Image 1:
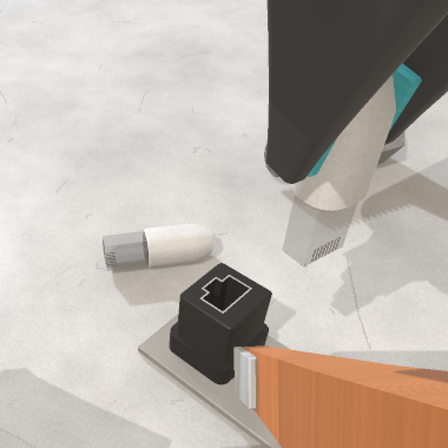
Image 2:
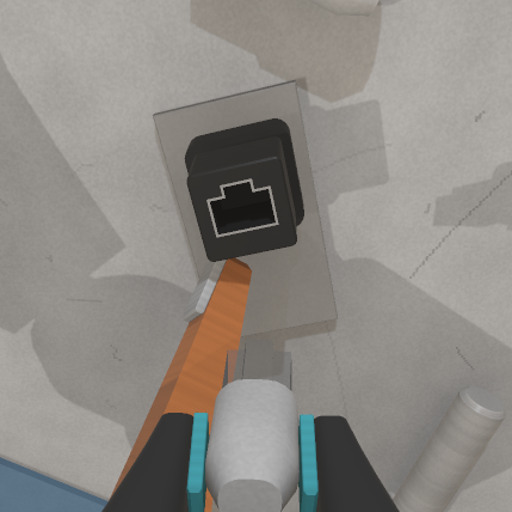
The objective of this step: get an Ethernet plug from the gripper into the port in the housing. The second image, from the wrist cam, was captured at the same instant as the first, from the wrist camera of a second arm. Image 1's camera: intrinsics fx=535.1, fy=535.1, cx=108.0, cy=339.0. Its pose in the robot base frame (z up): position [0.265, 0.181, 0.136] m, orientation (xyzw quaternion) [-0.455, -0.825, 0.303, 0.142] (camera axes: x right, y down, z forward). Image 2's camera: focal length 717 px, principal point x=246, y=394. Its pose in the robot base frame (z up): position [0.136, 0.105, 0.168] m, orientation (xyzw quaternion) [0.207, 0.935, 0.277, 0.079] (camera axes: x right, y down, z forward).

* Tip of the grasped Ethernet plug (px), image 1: x=312, y=249
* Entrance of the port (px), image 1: x=226, y=293
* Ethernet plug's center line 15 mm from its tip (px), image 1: x=328, y=191
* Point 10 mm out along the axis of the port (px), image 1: x=231, y=267
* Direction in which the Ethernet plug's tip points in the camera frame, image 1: [0.07, 0.64, 0.76]
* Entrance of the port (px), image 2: x=242, y=212
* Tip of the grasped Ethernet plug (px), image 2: x=259, y=365
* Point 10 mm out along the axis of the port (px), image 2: x=240, y=229
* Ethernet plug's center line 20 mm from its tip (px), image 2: x=255, y=427
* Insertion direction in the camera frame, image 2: [0.03, -0.55, 0.83]
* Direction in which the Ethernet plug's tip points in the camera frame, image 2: [0.05, -0.53, 0.85]
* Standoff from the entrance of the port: 28 mm
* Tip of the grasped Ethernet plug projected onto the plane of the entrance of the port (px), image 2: x=261, y=298
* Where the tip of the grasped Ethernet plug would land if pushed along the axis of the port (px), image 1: x=284, y=331
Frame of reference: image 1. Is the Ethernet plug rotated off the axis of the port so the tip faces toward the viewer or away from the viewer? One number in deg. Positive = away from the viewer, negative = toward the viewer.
-0.4
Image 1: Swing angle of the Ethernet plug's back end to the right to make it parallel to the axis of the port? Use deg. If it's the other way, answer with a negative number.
1.8
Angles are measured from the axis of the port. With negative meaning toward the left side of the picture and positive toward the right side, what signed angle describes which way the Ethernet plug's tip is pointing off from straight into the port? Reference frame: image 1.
+1.8°
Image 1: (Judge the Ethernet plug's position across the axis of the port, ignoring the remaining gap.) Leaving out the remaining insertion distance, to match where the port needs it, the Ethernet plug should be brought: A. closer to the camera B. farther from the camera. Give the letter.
B
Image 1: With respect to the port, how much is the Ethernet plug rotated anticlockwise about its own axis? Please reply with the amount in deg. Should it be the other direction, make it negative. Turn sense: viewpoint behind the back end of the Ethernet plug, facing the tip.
-13.5
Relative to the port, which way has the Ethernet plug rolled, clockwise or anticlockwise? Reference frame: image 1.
Clockwise
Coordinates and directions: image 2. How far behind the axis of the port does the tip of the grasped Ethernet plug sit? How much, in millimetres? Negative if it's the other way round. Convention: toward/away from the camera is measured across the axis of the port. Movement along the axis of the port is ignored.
19
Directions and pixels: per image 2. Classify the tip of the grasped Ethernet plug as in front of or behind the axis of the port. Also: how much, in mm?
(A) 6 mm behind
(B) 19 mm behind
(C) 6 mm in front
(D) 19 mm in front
B
